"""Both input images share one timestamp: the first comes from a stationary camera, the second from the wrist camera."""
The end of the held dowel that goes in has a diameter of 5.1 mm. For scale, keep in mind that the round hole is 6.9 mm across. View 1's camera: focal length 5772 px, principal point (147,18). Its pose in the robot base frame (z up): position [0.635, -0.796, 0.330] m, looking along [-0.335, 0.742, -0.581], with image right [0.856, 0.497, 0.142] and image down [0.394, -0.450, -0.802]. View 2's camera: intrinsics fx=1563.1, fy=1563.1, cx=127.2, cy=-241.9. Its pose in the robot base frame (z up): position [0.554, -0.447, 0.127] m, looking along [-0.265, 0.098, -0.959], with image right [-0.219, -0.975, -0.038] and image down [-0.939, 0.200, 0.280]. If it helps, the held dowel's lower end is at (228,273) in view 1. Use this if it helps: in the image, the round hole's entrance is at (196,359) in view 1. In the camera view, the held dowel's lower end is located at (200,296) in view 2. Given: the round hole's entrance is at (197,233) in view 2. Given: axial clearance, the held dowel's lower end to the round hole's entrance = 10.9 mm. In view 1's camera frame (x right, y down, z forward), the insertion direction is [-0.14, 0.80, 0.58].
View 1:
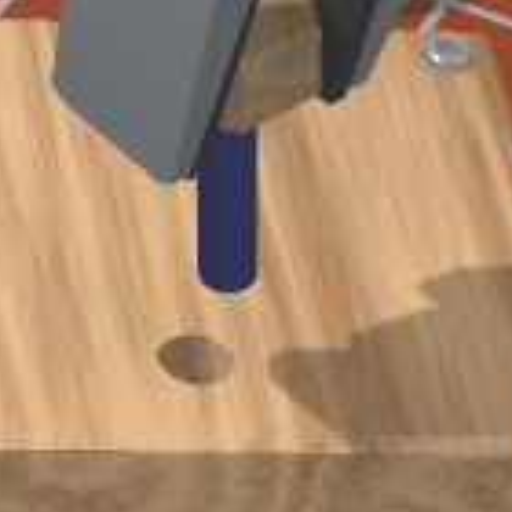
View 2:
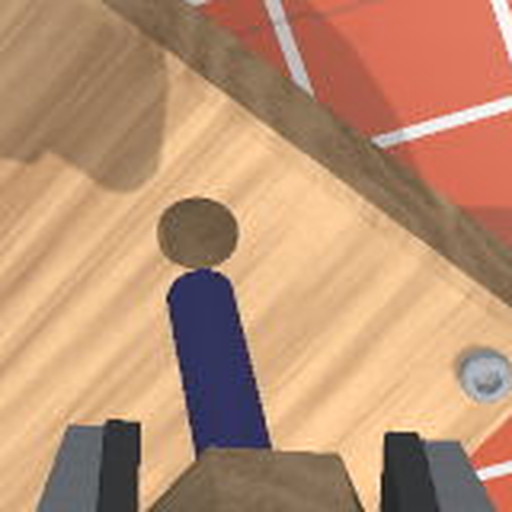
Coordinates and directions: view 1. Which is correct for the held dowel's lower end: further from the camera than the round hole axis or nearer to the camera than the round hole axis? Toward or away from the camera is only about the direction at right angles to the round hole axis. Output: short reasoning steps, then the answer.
View 1: tip at (228,273), round hole at (196,359)
View 2: tip at (200,296), round hole at (197,233)
Let g be the gap along the axis, d the offset away from view 1's camera, and s the offset to the right in view 1
s ≈ 1.3 mm
In view 1 it looks 7.8 mm out along the axis: 0.78 g + 0.63 d = 7.8
In view 2 it looks 0.2 mm across the axis (right is positive): -0.83 d - 0.56 s = 0.2
Solving: g = 10.9 mm, d = -1.1 mm
So: nearer

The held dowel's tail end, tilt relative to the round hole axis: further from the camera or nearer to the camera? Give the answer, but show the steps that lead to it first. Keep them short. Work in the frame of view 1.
Tip at (228,273)
10 mm back along its center line: (228,185)
If it were straight, that would be at (245,182)
The difference has a component of 4.9 px nearer to the camera
At about 7.05 px/mm, that's 4.9 / 7.05 = 0.7 mm
Its tail end leans asin(0.7 / 10) = 4° that way, so its tip points further from the camera
So: nearer

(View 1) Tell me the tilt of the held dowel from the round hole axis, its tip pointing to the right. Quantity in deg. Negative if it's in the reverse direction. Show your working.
Tip at (228,273)
10 mm back along its center line: (228,185)
If it were straight, that would be at (245,182)
The difference has a component of 16.6 px to the left
At about 11.73 px/mm, that's 16.6 / 11.73 = 1.4 mm
Its tail end leans asin(1.4 / 10) = 8° that way, so its tip points to the right
So: +8

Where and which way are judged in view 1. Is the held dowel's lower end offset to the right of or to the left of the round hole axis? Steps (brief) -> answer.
Tip at (228,273), round hole at (196,359)
Gap along the axis ≈ 10.9 mm
Pushed straight in, it lands at (209,370)
Its miss has a component of 14.7 px to the right
Scale that way ≈ 11.43 px/mm
Offset = 14.7 / 11.43 = 1.3 mm
So: right

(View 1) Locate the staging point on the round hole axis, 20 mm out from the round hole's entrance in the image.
(230,180)

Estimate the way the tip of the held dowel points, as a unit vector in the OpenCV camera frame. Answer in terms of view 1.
[0.01, 0.78, 0.63]

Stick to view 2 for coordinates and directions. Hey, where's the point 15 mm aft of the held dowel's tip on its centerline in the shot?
(232,447)

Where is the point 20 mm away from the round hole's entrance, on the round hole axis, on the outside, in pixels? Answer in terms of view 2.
(198,395)

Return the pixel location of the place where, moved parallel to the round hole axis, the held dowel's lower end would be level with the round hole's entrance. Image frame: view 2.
(199,216)
